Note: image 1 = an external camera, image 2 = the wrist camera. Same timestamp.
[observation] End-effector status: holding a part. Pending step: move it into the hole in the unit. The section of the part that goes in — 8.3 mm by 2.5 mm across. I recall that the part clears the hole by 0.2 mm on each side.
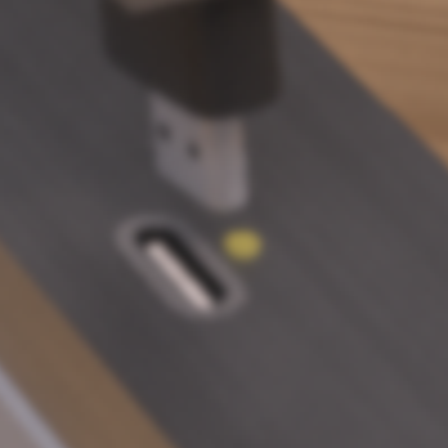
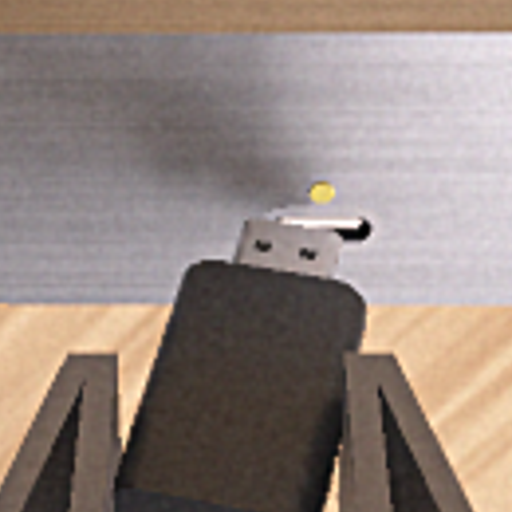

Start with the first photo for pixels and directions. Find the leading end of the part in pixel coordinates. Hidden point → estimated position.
[202, 187]
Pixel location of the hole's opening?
[180, 265]
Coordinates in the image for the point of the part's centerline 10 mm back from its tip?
[188, 31]
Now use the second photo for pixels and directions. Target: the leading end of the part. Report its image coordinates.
[293, 232]
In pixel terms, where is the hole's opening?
[320, 229]
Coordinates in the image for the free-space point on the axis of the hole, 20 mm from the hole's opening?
[332, 415]
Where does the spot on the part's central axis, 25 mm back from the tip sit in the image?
[222, 482]
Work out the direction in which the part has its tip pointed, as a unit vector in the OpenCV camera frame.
[0.23, -0.51, 0.83]
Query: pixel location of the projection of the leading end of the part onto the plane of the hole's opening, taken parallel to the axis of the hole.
[292, 205]
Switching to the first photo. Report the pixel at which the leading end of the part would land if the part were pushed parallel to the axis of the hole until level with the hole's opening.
[198, 232]
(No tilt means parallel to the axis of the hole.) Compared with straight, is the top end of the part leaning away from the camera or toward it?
Away
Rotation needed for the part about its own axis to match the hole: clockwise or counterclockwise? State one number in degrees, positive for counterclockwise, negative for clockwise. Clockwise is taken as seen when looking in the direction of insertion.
0
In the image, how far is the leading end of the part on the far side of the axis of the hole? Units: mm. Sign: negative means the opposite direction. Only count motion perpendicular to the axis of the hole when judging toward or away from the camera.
3
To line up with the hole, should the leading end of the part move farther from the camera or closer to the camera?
closer
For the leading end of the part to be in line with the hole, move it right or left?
left
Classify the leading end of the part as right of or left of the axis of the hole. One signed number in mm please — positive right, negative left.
1
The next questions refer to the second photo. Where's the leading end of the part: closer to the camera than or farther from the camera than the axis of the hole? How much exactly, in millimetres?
closer, 3 mm
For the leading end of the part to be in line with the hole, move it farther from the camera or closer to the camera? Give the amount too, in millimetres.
farther, 3 mm
